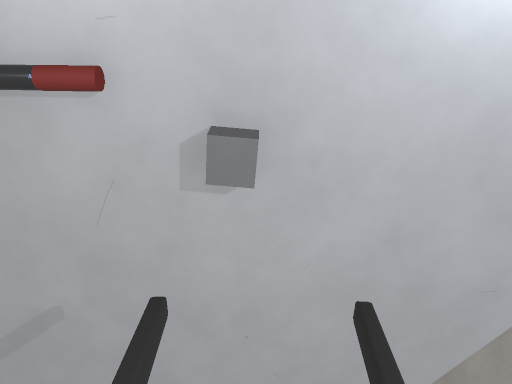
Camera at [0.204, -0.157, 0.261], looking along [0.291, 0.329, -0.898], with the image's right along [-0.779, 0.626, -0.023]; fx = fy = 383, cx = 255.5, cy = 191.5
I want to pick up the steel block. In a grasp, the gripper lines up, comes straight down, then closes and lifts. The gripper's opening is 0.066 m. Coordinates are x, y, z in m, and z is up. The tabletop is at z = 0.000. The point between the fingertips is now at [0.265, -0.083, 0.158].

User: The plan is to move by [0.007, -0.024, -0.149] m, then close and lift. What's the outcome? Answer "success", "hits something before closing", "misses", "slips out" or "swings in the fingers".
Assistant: success

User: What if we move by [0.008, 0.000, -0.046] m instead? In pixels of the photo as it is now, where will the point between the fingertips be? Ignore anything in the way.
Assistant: [247, 246]

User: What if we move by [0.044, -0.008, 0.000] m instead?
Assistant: [156, 348]
